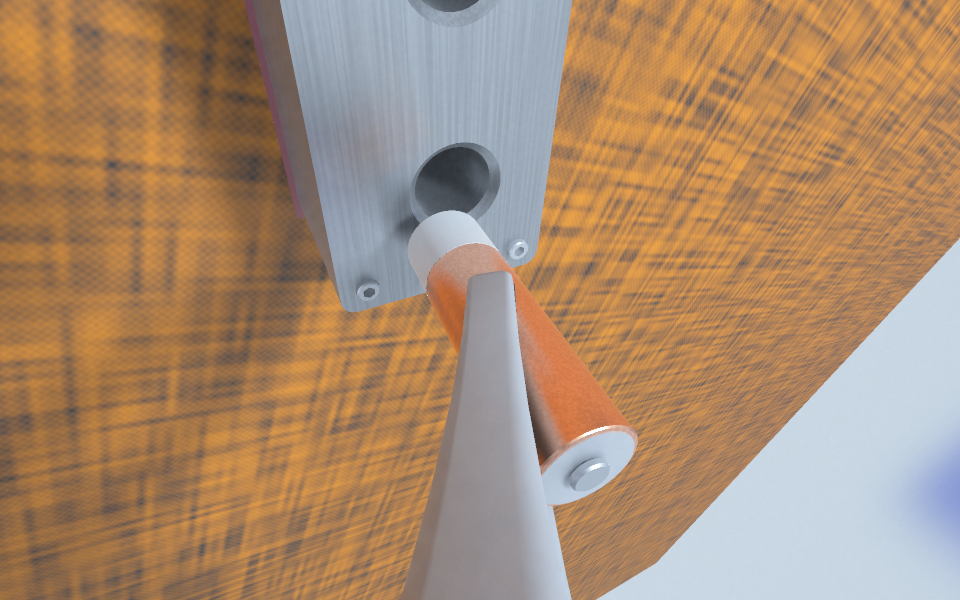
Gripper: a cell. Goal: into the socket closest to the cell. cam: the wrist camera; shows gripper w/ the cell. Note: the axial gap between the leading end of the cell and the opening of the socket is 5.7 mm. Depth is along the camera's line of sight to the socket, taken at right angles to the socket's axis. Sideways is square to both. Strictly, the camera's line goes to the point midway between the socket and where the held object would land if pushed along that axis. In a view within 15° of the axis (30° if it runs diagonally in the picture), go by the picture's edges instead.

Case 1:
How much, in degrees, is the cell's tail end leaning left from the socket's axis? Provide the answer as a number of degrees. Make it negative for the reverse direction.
1

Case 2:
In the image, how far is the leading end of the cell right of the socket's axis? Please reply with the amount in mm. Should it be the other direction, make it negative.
-7.8

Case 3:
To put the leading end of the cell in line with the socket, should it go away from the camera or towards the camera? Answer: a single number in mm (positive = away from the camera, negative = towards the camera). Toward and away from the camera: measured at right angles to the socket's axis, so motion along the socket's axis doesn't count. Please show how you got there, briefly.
Tip at (444, 244), socket at (456, 189)
Gap along the axis ≈ 5.7 mm
Pushed straight in, it lands at (433, 227)
Its miss has a component of 15.9 px away from the camera
Scale that way ≈ 4.19 px/mm
Offset = 15.9 / 4.19 = 3.8 mm
So: -3.8

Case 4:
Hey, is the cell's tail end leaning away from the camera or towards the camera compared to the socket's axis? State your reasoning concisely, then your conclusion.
If it were straight, the cell would be seen about 43° from end-on
It's seen about 38° from end-on
Its tail end leans 43 - 38 = 5° towards the camera, so its tip points away from the camera
So: Towards

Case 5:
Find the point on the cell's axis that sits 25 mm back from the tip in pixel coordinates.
(499, 331)

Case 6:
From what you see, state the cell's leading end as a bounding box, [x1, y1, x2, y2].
[407, 209, 480, 276]

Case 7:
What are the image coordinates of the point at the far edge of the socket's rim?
(474, 214)

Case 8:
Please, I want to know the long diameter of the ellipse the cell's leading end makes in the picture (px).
78

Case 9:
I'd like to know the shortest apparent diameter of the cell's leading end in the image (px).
62

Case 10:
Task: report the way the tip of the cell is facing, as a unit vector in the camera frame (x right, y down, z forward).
[-0.38, -0.60, 0.71]

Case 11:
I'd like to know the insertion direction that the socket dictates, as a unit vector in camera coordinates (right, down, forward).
[-0.43, -0.63, 0.65]

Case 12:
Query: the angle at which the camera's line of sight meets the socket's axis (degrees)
39
